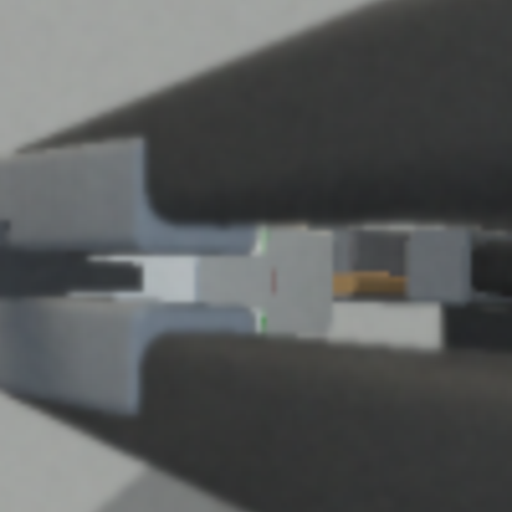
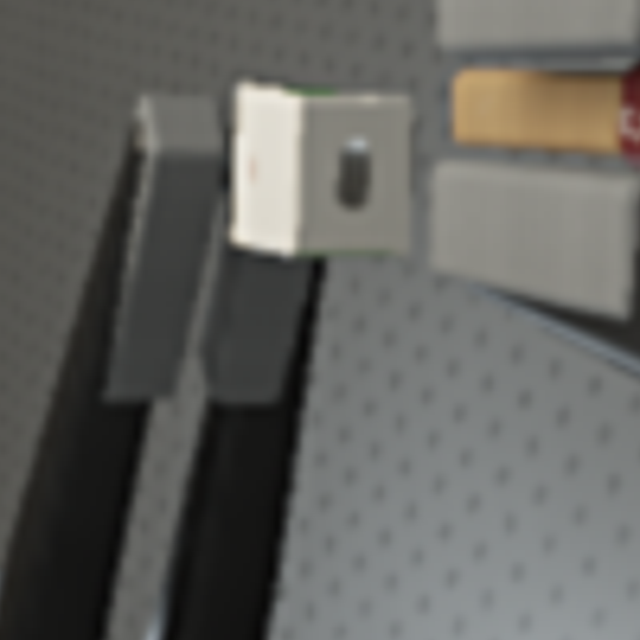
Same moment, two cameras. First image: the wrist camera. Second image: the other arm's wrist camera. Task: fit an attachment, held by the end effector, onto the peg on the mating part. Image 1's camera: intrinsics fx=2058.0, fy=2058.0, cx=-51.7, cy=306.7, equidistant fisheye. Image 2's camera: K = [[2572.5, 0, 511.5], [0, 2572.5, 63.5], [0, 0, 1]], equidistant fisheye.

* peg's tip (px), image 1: [333, 283]
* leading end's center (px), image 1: [272, 281]
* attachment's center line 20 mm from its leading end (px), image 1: [173, 278]
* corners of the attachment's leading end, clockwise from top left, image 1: [214, 229], [335, 231], [332, 336], [211, 330]
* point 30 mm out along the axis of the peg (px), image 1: [208, 279]
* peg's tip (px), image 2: [469, 108]
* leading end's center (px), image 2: [353, 176]
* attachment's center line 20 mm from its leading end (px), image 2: [289, 168]
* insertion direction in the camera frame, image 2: [0.33, -0.01, -0.94]
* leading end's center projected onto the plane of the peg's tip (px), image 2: [466, 191]
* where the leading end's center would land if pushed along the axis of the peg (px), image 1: [382, 285]
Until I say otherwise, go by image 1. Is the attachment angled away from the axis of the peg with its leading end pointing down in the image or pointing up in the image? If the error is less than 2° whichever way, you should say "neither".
neither
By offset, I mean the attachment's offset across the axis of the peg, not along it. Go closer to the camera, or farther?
Farther.
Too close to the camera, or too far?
Too close.
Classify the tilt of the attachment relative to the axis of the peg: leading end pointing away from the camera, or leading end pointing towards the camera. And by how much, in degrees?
0°
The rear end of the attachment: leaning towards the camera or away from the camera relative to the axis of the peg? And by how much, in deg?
0°
